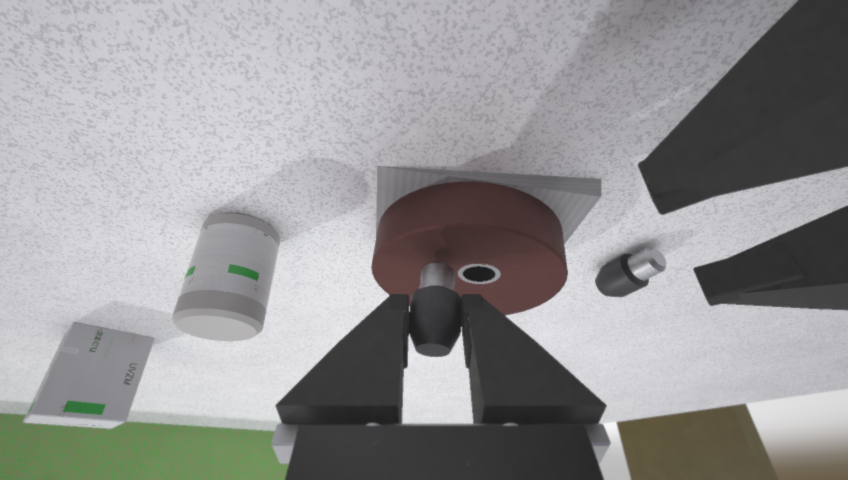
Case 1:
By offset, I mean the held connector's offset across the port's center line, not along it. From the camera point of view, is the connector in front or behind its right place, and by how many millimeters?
In front, 10.4 mm
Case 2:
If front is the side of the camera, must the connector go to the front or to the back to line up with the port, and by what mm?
To the back, 10.4 mm.
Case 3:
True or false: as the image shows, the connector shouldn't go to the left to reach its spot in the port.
True
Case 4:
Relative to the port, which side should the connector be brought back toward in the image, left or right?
Right
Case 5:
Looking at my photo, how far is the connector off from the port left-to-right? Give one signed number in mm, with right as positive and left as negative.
-16.7 mm
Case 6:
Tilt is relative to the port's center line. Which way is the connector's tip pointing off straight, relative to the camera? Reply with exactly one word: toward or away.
away
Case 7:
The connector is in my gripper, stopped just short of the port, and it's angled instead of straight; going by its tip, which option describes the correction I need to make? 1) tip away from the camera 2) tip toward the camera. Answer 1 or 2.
2
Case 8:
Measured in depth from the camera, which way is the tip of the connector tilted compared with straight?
Away from the camera
